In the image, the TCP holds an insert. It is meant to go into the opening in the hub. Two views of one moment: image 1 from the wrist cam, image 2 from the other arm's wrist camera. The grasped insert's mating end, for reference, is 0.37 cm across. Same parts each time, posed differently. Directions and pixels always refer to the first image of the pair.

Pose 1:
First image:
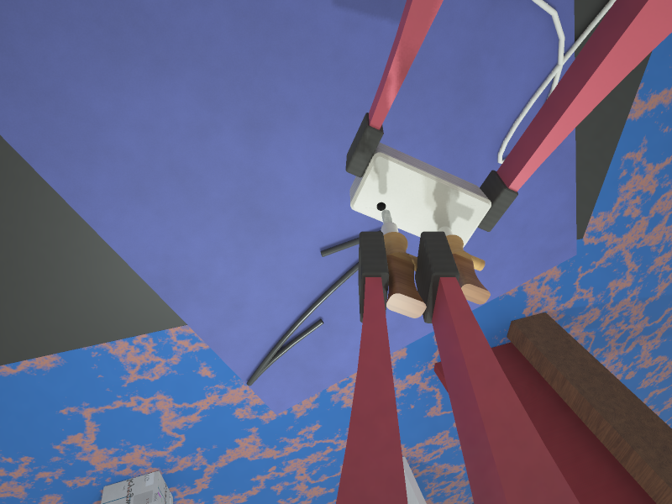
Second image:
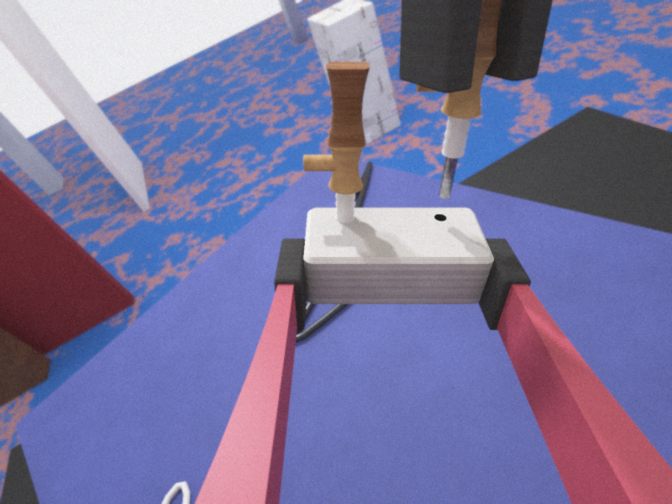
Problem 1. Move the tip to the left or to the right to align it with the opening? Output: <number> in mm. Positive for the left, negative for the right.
1
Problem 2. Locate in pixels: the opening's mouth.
[381, 206]
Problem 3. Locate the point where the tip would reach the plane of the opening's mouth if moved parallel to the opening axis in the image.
[383, 204]
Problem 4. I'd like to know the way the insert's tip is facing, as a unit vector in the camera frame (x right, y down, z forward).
[0.01, -0.50, 0.86]

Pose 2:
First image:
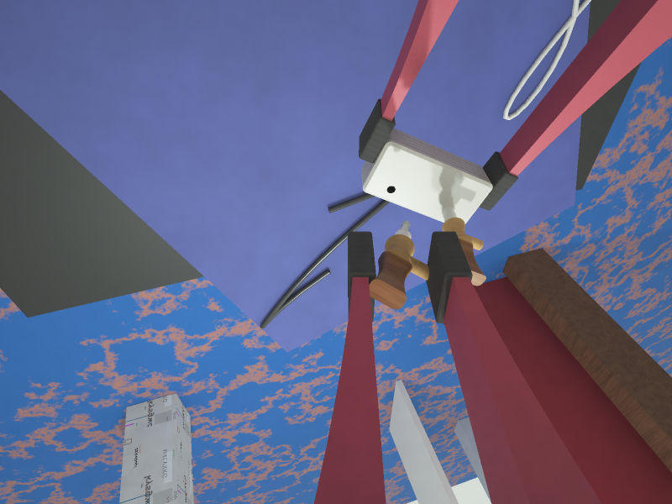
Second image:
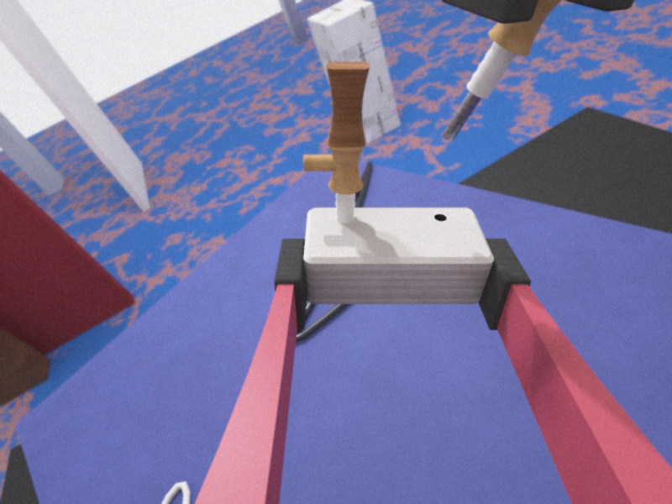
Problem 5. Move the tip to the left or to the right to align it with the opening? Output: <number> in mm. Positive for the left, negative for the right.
4
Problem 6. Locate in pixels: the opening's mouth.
[391, 189]
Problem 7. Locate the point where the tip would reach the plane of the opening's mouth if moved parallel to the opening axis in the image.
[398, 189]
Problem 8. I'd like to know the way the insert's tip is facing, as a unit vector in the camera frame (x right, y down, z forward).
[0.24, -0.37, 0.89]

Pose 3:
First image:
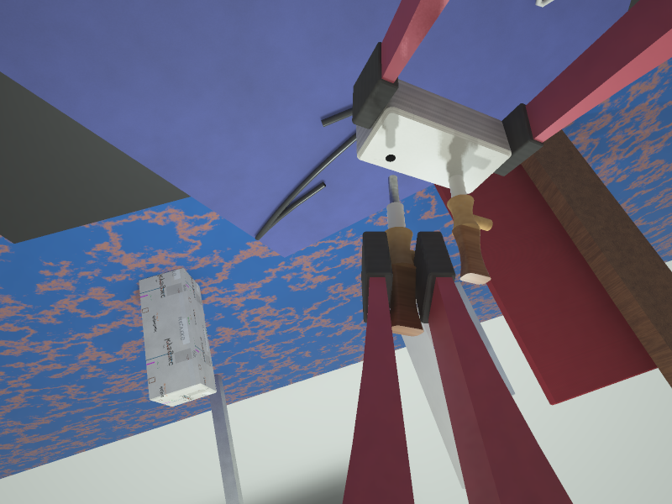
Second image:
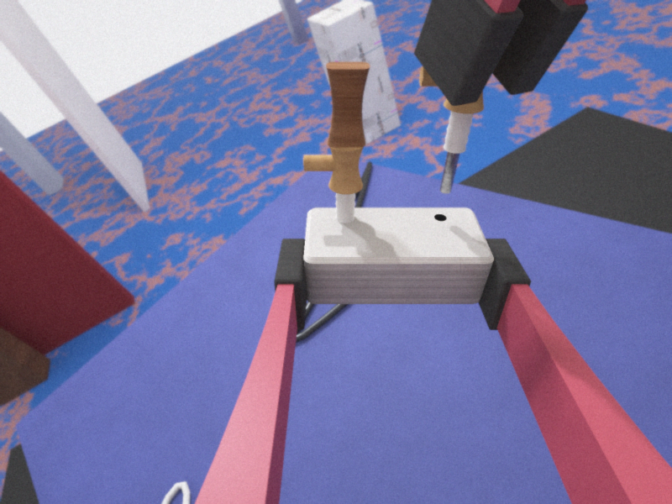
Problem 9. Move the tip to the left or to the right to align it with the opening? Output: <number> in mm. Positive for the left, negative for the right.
0
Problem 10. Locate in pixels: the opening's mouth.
[390, 158]
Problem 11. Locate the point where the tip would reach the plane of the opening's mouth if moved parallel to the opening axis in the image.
[390, 158]
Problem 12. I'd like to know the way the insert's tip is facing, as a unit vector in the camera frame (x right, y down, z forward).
[0.01, -0.85, 0.53]

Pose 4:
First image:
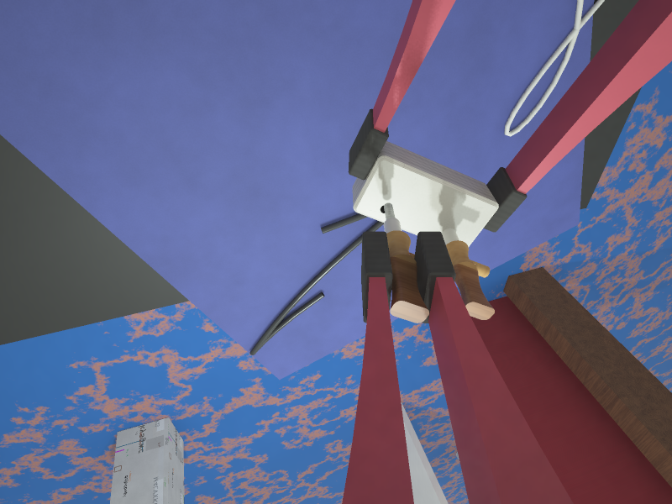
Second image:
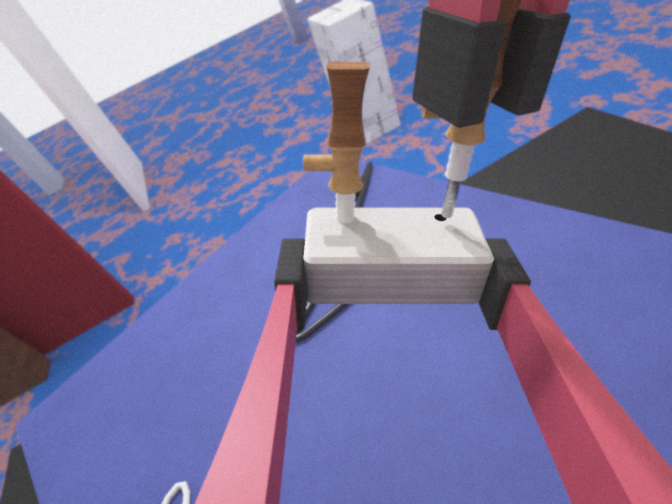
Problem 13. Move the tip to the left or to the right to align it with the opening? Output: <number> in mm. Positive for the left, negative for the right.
1
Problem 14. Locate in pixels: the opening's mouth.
[385, 209]
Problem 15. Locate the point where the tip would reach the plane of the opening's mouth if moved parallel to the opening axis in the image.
[387, 202]
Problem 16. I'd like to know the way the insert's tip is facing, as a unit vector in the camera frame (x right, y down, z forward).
[0.01, -0.58, 0.82]
